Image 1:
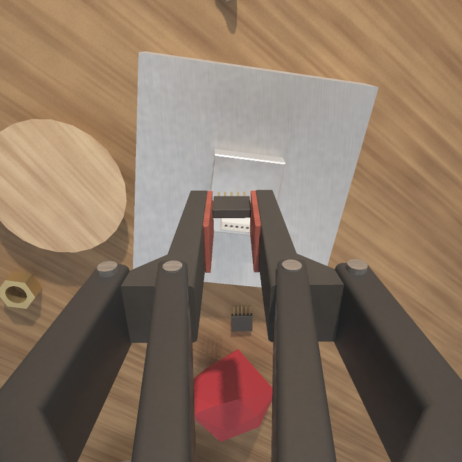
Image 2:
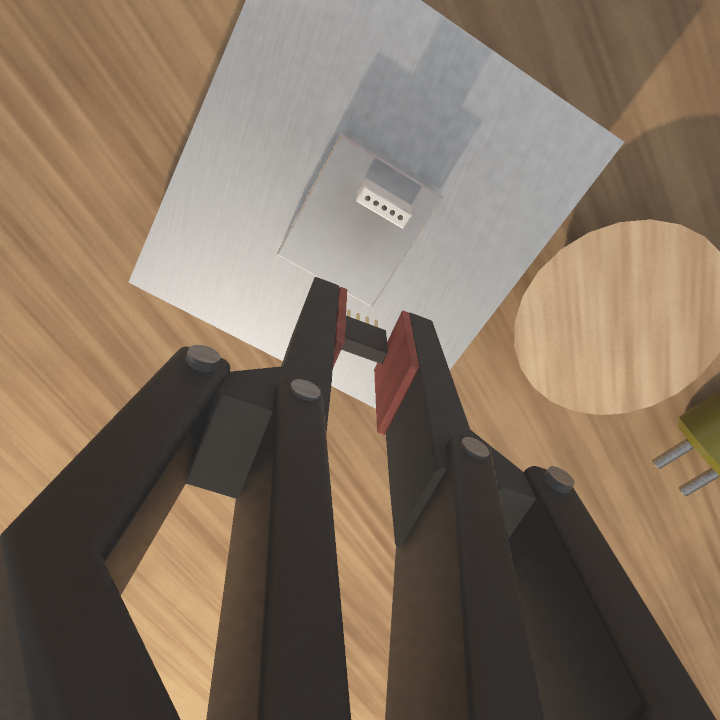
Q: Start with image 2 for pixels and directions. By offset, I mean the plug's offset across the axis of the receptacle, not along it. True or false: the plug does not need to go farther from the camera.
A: True

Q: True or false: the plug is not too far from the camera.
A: False

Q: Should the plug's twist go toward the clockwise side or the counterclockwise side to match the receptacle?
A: clockwise

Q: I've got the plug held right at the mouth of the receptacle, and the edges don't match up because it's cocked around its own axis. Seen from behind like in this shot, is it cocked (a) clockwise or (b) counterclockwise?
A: b

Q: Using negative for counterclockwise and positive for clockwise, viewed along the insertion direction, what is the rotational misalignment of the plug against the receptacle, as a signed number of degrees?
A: -8°

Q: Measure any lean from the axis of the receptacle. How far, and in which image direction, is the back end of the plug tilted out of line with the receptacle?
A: 2° to the right

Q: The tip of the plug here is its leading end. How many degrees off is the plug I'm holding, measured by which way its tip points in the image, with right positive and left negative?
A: -2°

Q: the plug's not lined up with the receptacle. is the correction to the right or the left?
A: to the right
